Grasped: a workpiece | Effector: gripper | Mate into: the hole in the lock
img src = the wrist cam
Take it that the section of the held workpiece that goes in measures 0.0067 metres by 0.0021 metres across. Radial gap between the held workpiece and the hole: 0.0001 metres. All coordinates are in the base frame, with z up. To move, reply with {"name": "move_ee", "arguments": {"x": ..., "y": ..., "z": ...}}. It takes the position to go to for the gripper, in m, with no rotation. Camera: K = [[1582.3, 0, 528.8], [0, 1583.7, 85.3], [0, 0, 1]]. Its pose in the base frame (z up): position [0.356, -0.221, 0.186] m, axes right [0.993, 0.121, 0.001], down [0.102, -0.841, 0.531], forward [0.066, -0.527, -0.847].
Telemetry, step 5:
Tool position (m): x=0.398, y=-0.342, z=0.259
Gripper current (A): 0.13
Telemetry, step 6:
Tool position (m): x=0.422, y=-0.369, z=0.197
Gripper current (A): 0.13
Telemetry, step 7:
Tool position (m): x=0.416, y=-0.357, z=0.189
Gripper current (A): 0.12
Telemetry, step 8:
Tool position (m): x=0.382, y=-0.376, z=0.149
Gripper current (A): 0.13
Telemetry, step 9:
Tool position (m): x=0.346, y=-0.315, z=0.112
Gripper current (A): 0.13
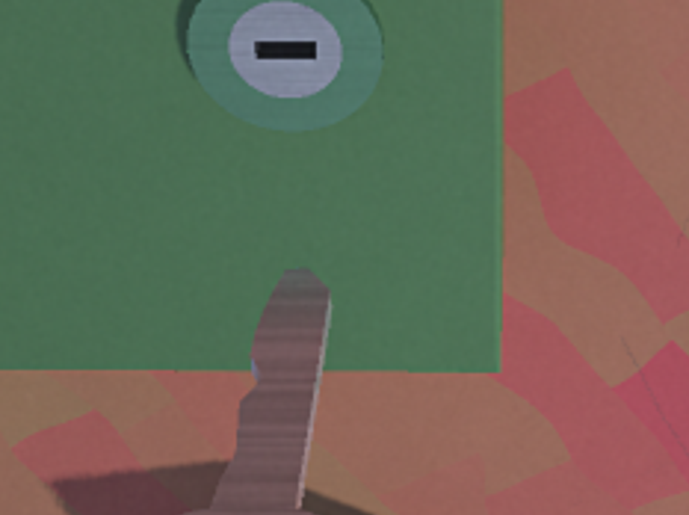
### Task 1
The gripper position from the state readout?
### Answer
x=0.346, y=-0.315, z=0.112
